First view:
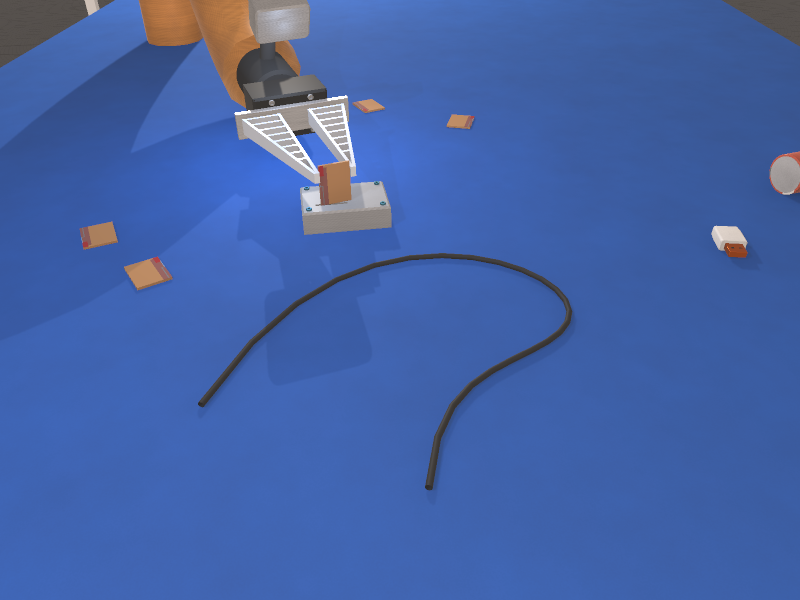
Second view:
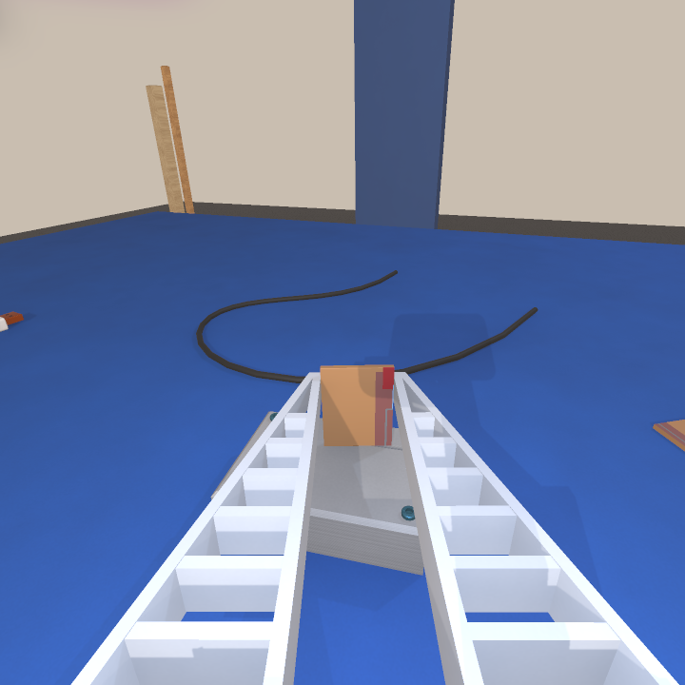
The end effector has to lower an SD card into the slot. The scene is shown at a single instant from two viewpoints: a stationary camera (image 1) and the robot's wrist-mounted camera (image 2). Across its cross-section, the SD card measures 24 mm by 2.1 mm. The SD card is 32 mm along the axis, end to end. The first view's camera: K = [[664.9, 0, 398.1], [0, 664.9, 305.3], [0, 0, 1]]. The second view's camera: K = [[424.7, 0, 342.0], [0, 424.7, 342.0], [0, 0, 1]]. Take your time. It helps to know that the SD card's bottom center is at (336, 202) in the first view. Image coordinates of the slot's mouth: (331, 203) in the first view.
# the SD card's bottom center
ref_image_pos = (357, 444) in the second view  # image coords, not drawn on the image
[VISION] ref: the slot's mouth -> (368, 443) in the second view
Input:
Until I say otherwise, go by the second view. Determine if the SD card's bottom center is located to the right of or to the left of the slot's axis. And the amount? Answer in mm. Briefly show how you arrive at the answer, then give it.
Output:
Bottom at (357, 444), slot at (368, 443)
Gap along the axis ≈ 0.1 mm
Pushed straight in, it lands at (357, 444)
Its miss has a component of 11.2 px left
Scale that way ≈ 2.79 px/mm
Offset = 11.2 / 2.79 = 4.0 mm
Answer: Left, 4.0 mm

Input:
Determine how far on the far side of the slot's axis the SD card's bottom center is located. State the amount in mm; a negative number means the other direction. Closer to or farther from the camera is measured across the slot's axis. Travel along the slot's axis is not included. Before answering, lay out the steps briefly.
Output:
The second view: bottom at (357, 444), slot at (368, 443)
The first view: bottom at (336, 202), slot at (331, 203)
Let g be the gap along the axis, d the offset away from the second view's camera, and s the offset to the right in the second view
s ≈ -4.0 mm
In the second view it looks -0.5 mm out along the axis: 0.77 g + 0.64 d + 0.01 s = -0.5
In the first view it looks 0.9 mm out along the axis: 0.89 g - 0.44 d - 0.11 s = 0.9
Solving: g = 0.1 mm, d = -0.8 mm
Answer: -0.8

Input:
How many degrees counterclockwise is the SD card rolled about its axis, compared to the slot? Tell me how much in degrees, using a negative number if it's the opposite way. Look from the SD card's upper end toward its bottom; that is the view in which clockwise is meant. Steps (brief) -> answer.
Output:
Across its bottom, its midline runs from (324, 444) to (391, 443)
Matched to the slot, that would run from (325, 439) to (391, 449)
So it's rolled about 13° counterclockwise
Answer: 13

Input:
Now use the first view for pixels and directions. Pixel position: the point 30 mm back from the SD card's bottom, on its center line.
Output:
(333, 165)

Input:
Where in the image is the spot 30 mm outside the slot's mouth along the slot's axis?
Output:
(328, 167)

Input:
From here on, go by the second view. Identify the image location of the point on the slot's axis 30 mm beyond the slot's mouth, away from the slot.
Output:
(369, 370)

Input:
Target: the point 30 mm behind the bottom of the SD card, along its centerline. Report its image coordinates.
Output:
(357, 371)

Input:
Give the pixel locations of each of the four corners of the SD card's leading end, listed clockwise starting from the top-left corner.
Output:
(324, 442), (391, 442), (391, 445), (324, 446)

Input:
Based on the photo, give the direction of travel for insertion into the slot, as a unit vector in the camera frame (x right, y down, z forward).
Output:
[0.02, 0.90, 0.44]

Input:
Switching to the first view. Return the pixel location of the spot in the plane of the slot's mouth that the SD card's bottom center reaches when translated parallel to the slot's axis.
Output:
(336, 202)
